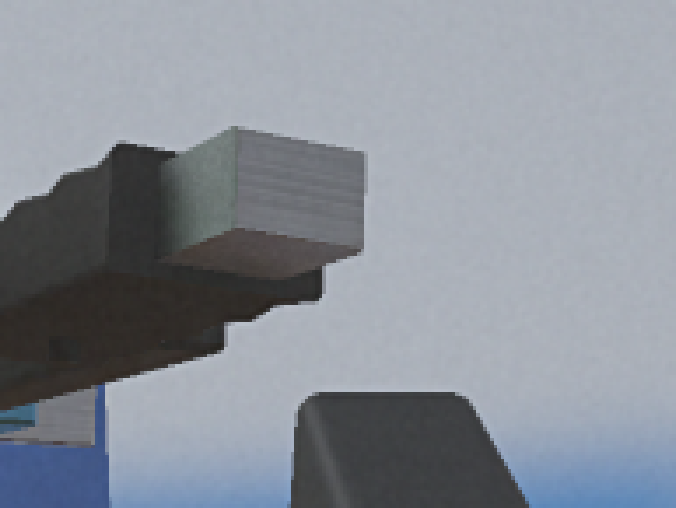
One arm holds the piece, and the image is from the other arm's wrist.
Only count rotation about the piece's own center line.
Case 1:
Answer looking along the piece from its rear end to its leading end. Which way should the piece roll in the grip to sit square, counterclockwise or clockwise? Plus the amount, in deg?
Clockwise, 2 deg
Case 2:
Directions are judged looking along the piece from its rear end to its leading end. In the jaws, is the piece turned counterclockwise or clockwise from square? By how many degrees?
Counterclockwise, 2 deg
